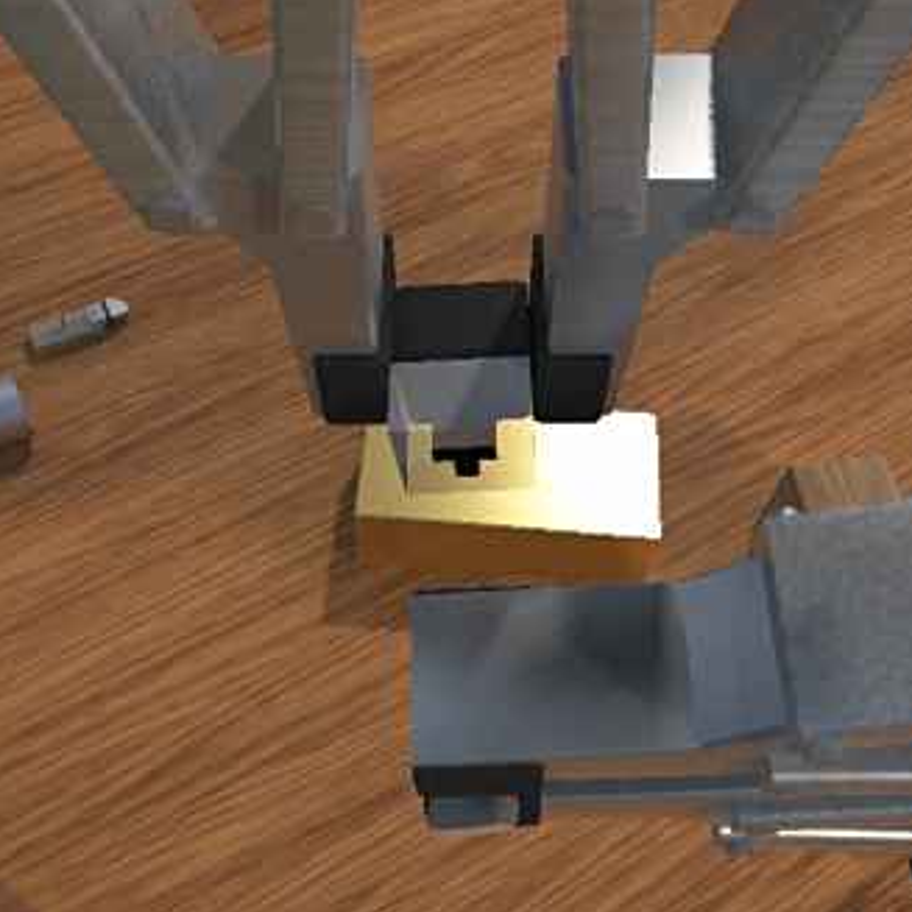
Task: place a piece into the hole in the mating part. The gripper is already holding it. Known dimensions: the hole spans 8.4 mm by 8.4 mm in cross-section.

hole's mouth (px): (465, 462)
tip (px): (467, 588)
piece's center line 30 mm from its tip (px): (473, 822)
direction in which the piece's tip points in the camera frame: [-0.02, -0.86, 0.51]
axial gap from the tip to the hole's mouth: 15.5 mm
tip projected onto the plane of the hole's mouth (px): (466, 483)
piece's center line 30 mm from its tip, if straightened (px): (470, 824)

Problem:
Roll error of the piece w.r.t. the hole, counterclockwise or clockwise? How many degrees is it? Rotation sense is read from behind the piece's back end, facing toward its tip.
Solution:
counterclockwise, 29°

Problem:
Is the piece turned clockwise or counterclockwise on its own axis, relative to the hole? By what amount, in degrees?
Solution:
counterclockwise, 29°

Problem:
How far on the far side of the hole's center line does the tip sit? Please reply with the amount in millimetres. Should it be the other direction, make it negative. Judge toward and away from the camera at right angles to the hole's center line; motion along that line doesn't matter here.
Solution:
6.6

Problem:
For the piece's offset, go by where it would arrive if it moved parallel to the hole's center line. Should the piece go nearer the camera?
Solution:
Yes

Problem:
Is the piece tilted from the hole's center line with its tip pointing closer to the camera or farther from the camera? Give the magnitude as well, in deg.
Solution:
farther, 1°
